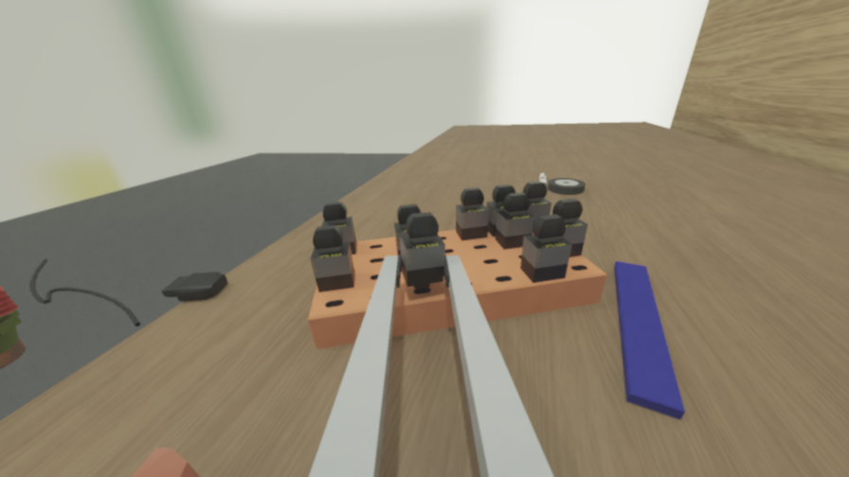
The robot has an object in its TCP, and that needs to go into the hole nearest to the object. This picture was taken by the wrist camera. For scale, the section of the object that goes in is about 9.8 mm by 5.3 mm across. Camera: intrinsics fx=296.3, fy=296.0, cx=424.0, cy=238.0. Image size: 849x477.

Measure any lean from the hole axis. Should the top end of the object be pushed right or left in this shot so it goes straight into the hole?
Left.
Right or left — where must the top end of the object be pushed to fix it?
It must be pushed to the left.
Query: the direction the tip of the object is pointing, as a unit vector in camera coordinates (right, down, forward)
[-0.01, 0.90, 0.44]
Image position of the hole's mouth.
(422, 290)
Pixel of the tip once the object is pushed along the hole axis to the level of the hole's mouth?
(422, 290)
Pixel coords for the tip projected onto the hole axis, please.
(421, 286)
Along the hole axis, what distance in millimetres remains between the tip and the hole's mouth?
3 mm
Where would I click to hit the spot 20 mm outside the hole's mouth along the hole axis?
(420, 260)
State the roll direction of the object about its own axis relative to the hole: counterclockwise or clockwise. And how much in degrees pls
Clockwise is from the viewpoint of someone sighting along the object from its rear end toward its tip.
counterclockwise, 5°
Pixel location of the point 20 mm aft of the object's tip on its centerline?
(422, 255)
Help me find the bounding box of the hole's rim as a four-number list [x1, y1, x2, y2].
[413, 287, 431, 294]
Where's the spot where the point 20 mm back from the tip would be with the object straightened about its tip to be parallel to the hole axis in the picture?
(419, 255)
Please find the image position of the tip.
(421, 286)
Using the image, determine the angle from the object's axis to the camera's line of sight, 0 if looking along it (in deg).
54°
